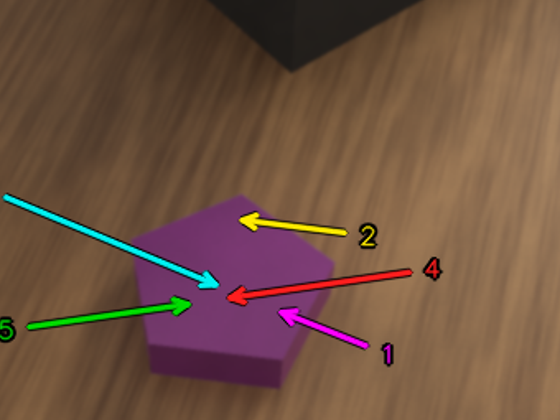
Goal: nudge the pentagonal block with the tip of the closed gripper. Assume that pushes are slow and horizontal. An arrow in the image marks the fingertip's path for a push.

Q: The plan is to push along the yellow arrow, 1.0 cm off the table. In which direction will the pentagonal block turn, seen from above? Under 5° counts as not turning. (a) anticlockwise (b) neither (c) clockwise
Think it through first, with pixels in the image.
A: The push goes from [344, 232] to [242, 220].
In the image, it goes mostly left.
The center of mass is at [227, 293]. Projected to the push's height, it's at [227, 288].
The push's line passes above the center of mass.
Pushing left, above the center of mass, turns it counterclockwise.
Answer: a
